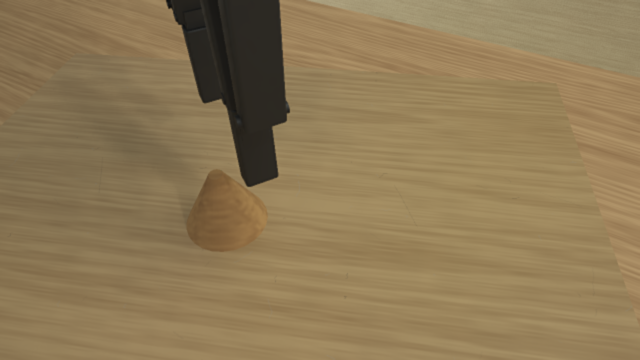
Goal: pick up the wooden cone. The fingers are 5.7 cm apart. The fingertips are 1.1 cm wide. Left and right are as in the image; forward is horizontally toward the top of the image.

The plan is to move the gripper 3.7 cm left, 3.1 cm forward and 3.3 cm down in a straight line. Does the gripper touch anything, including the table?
Yes.
